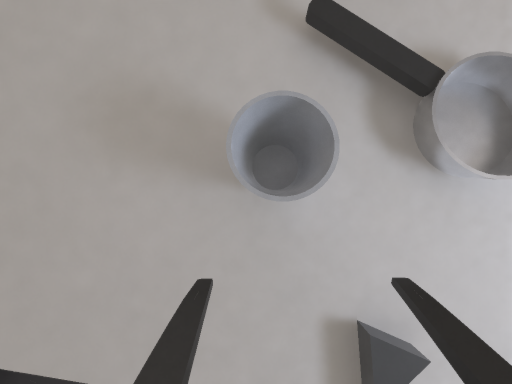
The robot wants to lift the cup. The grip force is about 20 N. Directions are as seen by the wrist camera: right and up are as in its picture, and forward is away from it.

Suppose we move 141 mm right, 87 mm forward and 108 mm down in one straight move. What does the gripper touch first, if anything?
The triangular plastic block

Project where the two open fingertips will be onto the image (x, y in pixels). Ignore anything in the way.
(390, 362) and (491, 363)

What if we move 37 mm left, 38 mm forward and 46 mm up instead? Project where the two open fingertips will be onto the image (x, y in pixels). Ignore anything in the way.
(167, 188) and (299, 187)

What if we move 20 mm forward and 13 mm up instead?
(219, 244) and (370, 243)

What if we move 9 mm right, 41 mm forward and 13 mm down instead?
(237, 275) and (367, 275)

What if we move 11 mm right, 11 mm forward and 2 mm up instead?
(237, 269) and (400, 268)

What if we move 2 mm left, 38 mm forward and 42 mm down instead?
(220, 320) and (353, 320)

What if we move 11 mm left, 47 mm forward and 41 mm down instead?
(210, 312) and (335, 312)

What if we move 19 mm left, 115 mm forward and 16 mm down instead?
(215, 252) and (303, 251)

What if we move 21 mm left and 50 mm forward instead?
(196, 253) and (319, 252)
